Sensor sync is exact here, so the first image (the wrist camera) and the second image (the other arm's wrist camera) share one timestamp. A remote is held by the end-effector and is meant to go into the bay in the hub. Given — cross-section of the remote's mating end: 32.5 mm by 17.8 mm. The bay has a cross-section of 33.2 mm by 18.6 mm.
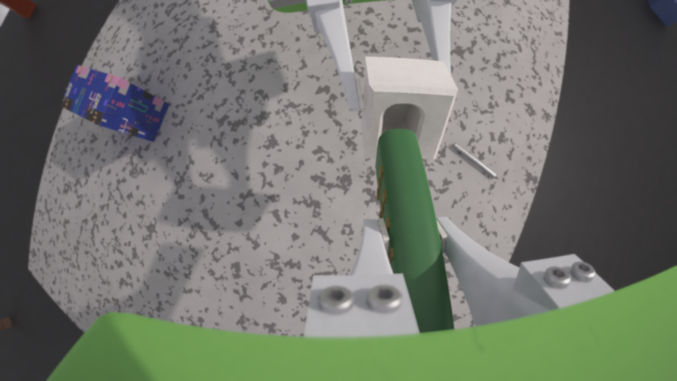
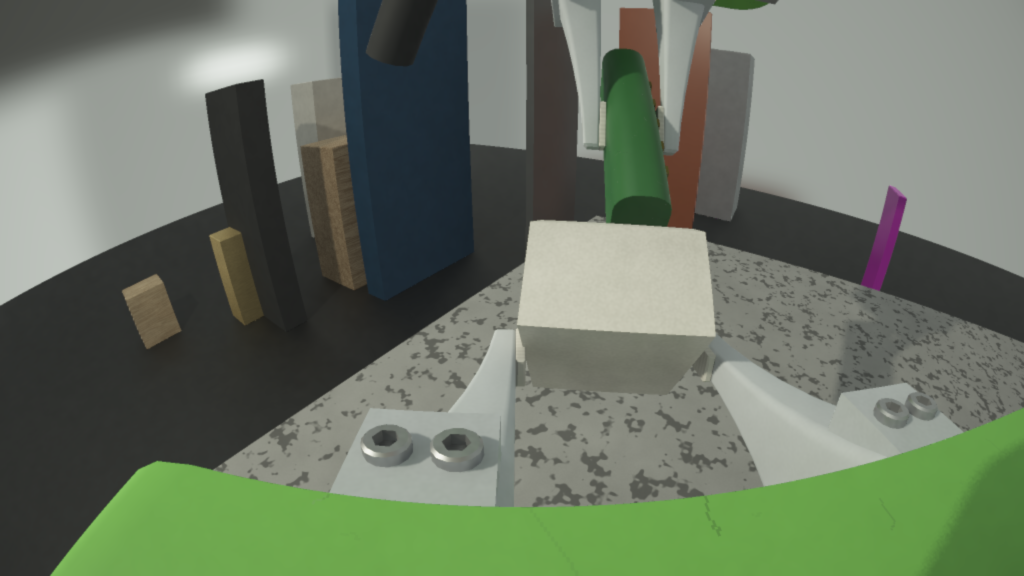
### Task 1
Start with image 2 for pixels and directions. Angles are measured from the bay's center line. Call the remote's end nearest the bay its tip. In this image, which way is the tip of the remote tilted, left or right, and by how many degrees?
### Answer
Right, 2 degrees

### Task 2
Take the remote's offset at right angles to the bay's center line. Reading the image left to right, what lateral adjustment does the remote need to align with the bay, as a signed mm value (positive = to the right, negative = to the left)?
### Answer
-4.6 mm

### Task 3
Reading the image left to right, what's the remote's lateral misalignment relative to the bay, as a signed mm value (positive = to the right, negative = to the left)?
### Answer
+4.6 mm

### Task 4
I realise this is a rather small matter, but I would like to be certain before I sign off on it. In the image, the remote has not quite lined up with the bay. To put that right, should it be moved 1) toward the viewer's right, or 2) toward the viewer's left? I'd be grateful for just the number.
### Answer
2
